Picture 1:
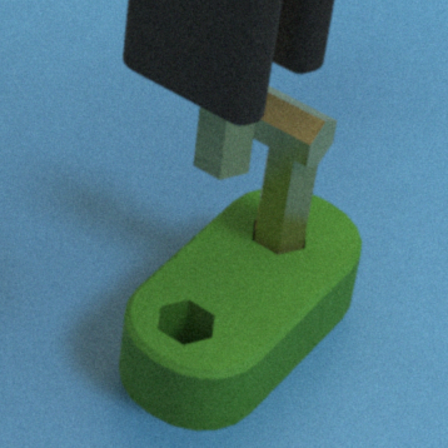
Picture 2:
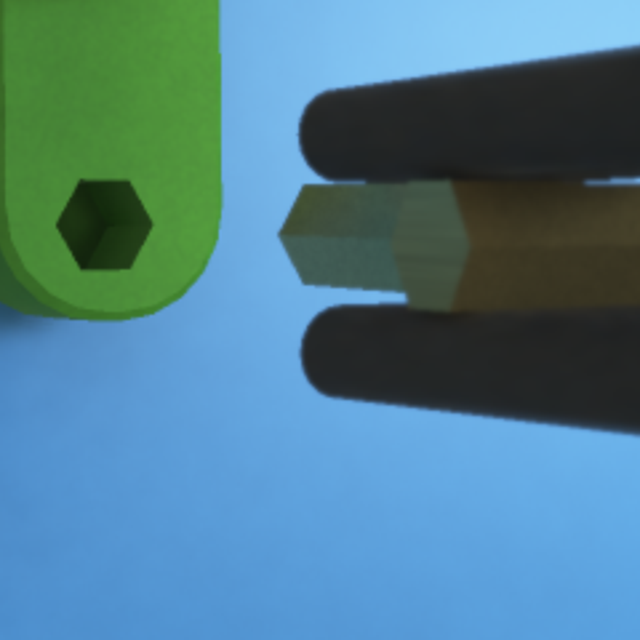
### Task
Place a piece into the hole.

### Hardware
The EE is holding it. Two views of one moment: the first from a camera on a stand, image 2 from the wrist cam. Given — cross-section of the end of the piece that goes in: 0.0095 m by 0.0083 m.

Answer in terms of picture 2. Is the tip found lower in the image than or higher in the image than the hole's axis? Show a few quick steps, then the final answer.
Tip at [325, 234], hole at [105, 224]
Gap along the axis ≈ 38.3 mm
Pushed straight in, it lands at [134, 238]
Its miss has a component of 13.9 px down in the image
Scale that way ≈ 10.09 px/mm
Offset = 13.9 / 10.09 = 1.4 mm
=> lower
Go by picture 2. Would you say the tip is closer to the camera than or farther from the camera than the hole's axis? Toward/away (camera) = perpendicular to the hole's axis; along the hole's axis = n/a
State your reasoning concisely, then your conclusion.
Picture 2: tip at [325, 234], hole at [105, 224]
Picture 1: tip at [221, 161], hole at [186, 322]
Let g be the gap along the axis, d the offset away from picture 2's camera, and s the offset downward in picture 2
s ≈ 1.4 mm
In picture 2 it looks 17.8 mm out along the axis: 0.39 g + 0.92 d - 0.01 s = 17.8
In picture 1 it looks 24.6 mm out along the axis: 0.69 g - 0.34 d - 0.64 s = 24.6
Solving: g = 38.5 mm, d = 3.1 mm
=> farther
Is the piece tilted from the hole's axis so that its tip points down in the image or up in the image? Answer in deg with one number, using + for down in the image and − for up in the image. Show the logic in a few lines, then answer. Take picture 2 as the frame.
Tip at [325, 234]
30 mm back along its center line: [537, 242]
If it were straight, that would be at [537, 230]
The difference has a component of 11.5 px down in the image
At about 14.29 px/mm, that's 11.5 / 14.29 = 0.8 mm
Its tail end leans asin(0.8 / 30) = 2° that way, so its tip points up in the image
=> -2
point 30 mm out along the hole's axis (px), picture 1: [204, 188]
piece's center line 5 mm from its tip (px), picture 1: [224, 136]
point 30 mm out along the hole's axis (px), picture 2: [245, 220]
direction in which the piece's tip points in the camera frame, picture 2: [-0.57, -0.02, 0.82]
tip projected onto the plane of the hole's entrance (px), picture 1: [196, 335]
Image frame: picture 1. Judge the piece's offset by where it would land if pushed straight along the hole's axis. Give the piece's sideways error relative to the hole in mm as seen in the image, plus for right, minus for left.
+2.0 mm
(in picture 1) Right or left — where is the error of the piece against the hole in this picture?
Right
